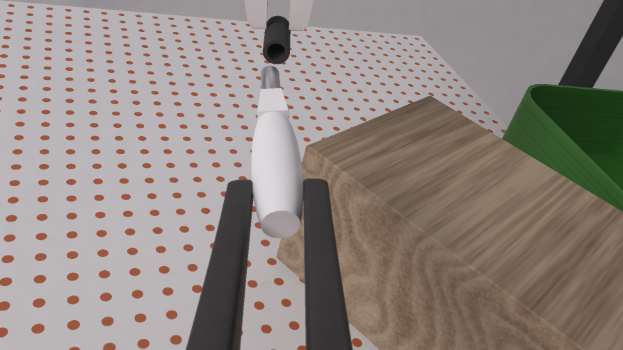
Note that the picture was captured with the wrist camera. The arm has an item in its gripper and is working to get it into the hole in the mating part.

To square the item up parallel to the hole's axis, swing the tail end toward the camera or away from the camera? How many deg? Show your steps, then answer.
Tip at (269, 73)
50 mm back along its center line: (277, 177)
If it were straight, that would be at (262, 160)
The difference has a component of 16.9 px away from the camera
At about 3.31 px/mm, that's 16.9 / 3.31 = 5.1 mm
Its tail end leans asin(5.1 / 50) = 6° that way, so its tip points toward the camera
So: Toward, 6°
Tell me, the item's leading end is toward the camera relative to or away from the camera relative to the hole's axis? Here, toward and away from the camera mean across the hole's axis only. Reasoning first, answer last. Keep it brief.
Tip at (269, 73), hole at (276, 52)
Gap along the axis ≈ 13.7 mm
Pushed straight in, it lands at (271, 56)
Its miss has a component of 4.4 px away from the camera
Scale that way ≈ 2.8 px/mm
Offset = 4.4 / 2.8 = 1.6 mm
So: Away
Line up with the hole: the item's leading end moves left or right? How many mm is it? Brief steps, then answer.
Tip at (269, 73), hole at (276, 52)
Gap along the axis ≈ 13.7 mm
Pushed straight in, it lands at (271, 56)
Its miss has a component of 4.6 px left
Scale that way ≈ 3.0 px/mm
Offset = 4.6 / 3.0 = 1.5 mm
So: Right, 1.5 mm
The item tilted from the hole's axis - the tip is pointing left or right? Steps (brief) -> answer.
Tip at (269, 73)
50 mm back along its center line: (277, 177)
If it were straight, that would be at (262, 160)
The difference has a component of 16.2 px right
At about 4.02 px/mm, that's 16.2 / 4.02 = 4.0 mm
Its tail end leans asin(4.0 / 50) = 5° that way, so its tip points left
So: Left
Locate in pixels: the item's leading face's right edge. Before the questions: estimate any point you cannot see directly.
(279, 73)
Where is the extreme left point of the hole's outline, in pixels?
(267, 51)
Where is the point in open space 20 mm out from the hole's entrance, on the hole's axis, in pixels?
(274, 78)
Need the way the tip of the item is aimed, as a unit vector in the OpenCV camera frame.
[-0.09, -0.65, 0.75]
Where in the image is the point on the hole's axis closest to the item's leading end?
(275, 69)
